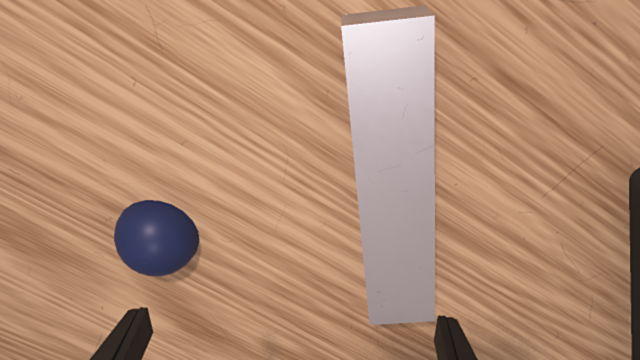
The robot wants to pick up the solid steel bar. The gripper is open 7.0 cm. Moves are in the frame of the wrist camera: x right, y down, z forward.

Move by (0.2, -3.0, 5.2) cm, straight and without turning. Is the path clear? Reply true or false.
true

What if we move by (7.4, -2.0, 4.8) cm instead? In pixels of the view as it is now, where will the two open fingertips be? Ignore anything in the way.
(414, 220) and (620, 225)

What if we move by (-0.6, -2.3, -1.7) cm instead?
(96, 235) and (426, 243)

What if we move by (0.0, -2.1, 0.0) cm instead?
(151, 233) and (435, 240)
